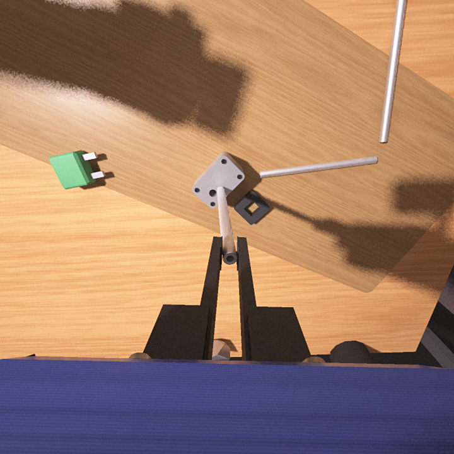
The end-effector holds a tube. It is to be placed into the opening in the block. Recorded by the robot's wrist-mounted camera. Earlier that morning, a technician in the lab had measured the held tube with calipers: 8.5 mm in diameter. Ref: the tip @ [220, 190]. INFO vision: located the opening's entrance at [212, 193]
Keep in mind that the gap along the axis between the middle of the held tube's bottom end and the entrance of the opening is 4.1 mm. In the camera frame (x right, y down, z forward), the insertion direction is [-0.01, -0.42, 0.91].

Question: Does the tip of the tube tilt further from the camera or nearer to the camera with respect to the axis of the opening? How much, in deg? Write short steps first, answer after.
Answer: If it were straight, the tube would be seen about 16° from end-on
It's seen about 16° from end-on
Its rear end leans 16 - 16 = 0°
Answer: 0°
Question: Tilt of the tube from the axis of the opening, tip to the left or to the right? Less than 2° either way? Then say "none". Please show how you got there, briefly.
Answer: Tip at [220, 190]
50 mm back along its center line: [222, 205]
If it were straight, that would be at [219, 205]
The difference has a component of 3.7 px to the right
At about 1.09 px/mm, that's 3.7 / 1.09 = 3.4 mm
Its rear end leans asin(3.4 / 50) = 4° that way, so its tip points to the left
Answer: left
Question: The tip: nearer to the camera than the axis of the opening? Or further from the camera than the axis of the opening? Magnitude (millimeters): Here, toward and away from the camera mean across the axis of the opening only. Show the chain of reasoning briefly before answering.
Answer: Tip at [220, 190], opening at [212, 193]
Gap along the axis ≈ 4.1 mm
Pushed straight in, it lands at [220, 189]
Its miss has a component of 5.2 px nearer to the camera
Scale that way ≈ 0.86 px/mm
Offset = 5.2 / 0.86 = 6.0 mm
Answer: 6.0 mm nearer
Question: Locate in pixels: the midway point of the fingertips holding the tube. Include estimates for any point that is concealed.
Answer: [229, 247]
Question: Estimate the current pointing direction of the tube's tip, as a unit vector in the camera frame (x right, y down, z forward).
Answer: [-0.07, -0.42, 0.90]
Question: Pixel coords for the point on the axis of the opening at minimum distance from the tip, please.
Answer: [212, 194]
